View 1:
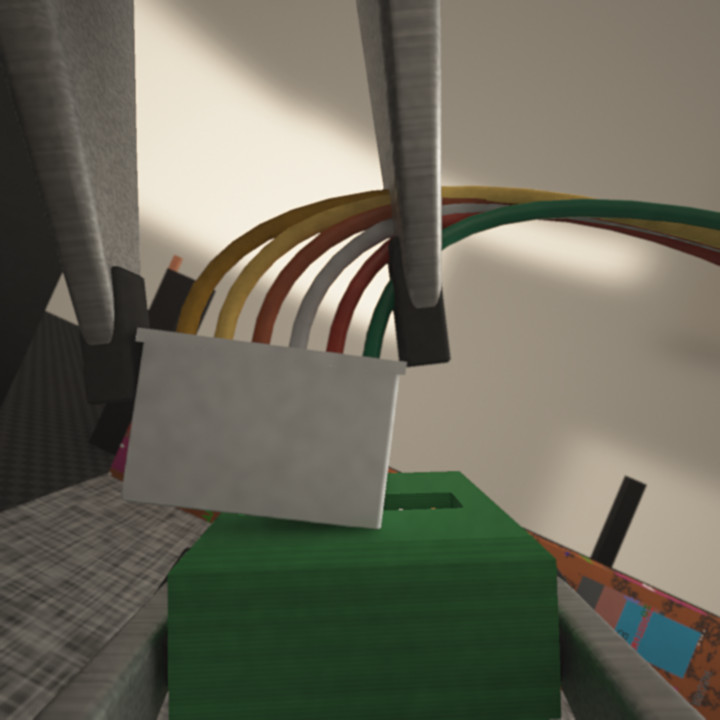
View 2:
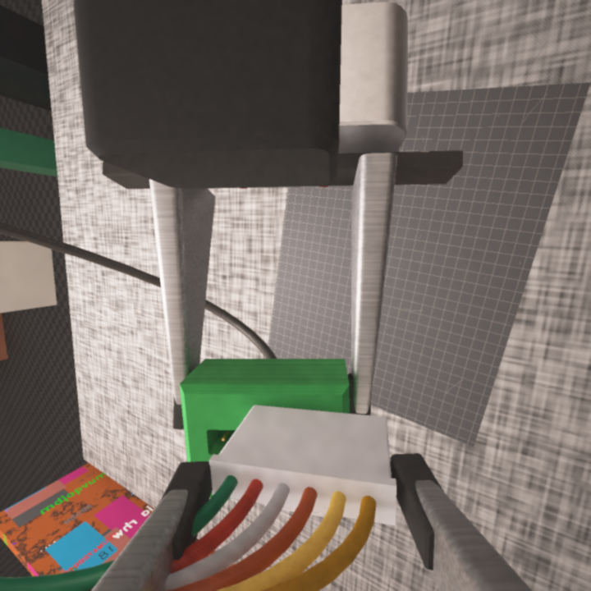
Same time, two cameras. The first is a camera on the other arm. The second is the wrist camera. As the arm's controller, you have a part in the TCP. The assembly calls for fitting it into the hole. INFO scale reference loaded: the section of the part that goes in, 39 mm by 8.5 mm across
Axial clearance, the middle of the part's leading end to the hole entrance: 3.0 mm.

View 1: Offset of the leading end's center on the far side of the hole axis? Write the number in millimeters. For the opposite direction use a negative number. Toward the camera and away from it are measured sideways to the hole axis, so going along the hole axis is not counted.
-7.3
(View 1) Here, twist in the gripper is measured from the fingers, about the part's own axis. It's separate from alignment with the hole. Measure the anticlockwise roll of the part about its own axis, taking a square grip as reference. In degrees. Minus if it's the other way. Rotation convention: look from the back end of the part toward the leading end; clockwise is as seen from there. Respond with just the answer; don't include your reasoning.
0
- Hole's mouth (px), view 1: (351, 503)
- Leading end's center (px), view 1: (257, 506)
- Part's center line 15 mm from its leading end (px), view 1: (270, 412)
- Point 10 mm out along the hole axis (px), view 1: (350, 448)
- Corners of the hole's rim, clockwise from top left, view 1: (249, 498), (451, 492), (464, 507), (237, 515)
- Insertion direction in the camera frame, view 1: [0.02, 1.00, -0.02]
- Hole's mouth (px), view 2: (268, 443)
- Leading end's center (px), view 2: (317, 423)
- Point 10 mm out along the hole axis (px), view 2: (262, 466)
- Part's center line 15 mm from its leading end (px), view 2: (306, 457)
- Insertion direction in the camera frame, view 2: [0.09, -0.17, 0.98]
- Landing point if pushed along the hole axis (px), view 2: (317, 418)
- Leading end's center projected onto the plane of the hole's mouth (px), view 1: (257, 525)
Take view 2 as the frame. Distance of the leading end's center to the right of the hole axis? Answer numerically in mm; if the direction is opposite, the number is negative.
13.2
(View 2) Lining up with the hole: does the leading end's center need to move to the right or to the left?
Left
